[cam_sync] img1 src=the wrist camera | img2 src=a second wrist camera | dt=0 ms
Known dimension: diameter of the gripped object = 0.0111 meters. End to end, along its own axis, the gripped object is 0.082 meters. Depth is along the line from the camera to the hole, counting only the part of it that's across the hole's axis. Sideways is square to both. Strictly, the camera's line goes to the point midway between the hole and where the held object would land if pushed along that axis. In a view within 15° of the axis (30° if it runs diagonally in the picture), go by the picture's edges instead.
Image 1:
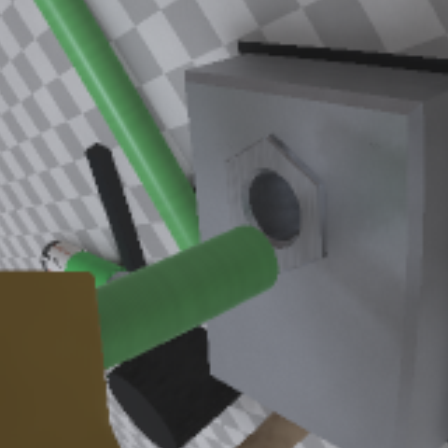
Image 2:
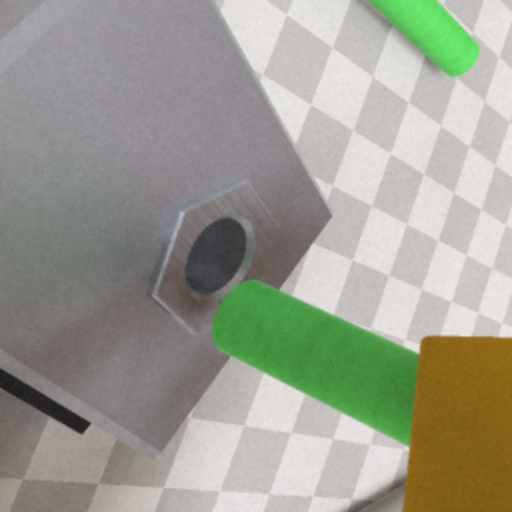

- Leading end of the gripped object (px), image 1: (253, 258)
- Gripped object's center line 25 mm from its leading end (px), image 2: (383, 384)
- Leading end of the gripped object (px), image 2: (241, 316)
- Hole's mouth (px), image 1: (270, 208)
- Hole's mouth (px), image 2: (222, 258)
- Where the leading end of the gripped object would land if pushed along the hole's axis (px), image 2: (183, 288)
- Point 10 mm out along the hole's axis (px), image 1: (228, 227)
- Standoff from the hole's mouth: 11.7 mm
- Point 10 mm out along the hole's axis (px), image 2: (270, 279)
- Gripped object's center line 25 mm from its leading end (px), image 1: (124, 318)
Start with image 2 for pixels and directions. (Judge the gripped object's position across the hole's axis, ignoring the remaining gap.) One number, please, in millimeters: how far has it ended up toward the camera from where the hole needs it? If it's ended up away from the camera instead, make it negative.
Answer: +4.5 mm
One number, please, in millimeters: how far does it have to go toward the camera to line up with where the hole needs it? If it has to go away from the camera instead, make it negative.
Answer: -4.5 mm
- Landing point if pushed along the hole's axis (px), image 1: (302, 233)
